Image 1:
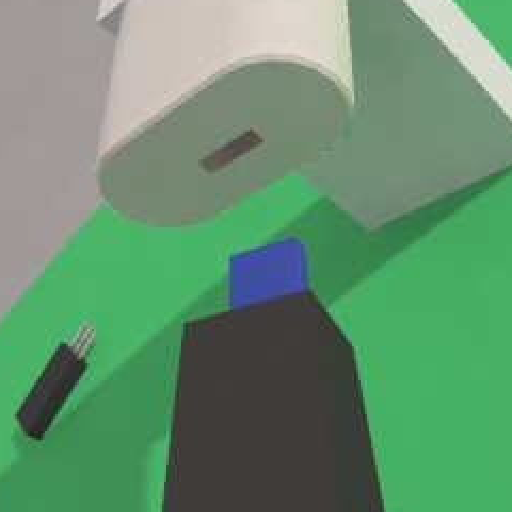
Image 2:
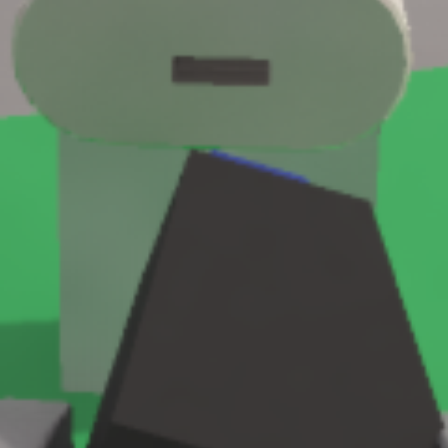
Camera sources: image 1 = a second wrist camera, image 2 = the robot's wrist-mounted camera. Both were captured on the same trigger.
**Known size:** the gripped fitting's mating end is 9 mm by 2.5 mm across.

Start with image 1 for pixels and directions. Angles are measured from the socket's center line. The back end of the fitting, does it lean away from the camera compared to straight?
Yes
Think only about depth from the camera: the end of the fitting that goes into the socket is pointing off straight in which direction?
Toward the camera
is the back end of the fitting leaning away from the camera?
yes
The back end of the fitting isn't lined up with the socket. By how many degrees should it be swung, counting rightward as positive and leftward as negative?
-3°
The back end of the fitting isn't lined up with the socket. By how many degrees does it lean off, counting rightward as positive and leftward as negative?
+3°
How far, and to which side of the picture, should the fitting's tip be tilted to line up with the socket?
3° to the right
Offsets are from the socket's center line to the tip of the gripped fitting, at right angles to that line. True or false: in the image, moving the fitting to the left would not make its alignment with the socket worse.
True
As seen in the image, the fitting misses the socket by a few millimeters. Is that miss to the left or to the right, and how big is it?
To the right, 4.8 mm
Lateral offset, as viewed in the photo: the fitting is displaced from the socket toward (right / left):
Right
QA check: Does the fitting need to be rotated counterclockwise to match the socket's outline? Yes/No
Yes
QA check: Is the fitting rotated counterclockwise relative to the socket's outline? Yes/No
No
